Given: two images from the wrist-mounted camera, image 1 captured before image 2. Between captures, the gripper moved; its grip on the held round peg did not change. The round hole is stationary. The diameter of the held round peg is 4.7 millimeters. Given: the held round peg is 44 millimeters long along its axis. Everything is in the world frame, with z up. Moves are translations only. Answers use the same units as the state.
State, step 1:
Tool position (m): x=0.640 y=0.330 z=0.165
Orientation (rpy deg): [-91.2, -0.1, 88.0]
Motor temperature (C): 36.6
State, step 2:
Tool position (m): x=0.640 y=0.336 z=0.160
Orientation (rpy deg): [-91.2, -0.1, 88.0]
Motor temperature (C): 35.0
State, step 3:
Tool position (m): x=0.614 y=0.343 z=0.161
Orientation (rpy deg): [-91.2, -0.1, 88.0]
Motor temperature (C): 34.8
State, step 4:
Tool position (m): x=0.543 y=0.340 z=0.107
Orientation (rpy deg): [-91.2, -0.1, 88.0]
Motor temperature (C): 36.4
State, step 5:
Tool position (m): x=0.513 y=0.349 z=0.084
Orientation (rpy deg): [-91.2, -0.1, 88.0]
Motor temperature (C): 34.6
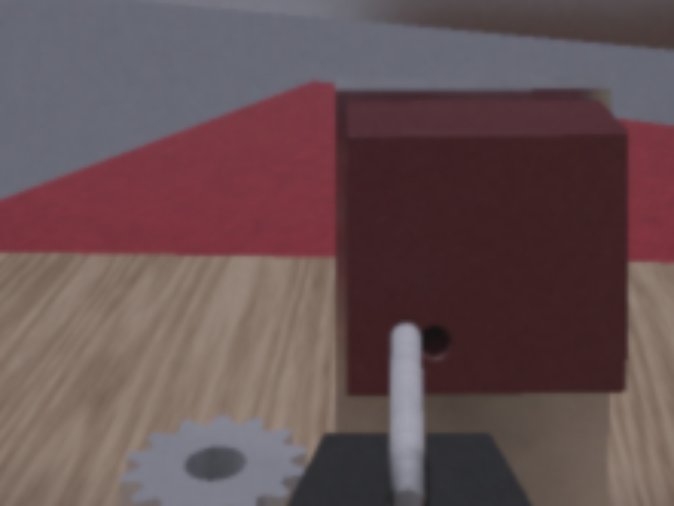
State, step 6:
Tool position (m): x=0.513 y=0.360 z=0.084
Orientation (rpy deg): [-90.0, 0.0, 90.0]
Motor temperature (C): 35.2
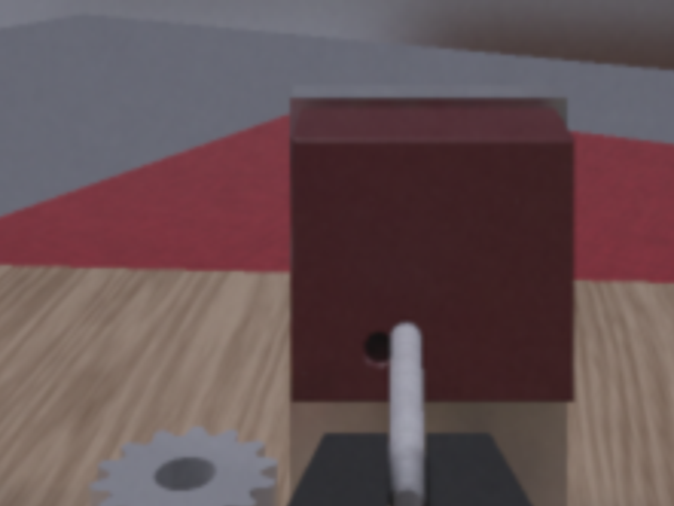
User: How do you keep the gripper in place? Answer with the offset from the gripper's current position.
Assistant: x=0.000 y=0.000 z=0.000
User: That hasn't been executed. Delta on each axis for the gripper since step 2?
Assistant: x=-0.127 y=0.024 z=-0.076
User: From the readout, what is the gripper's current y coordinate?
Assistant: 0.360
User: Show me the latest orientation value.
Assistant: [-90.0, 0.0, 90.0]
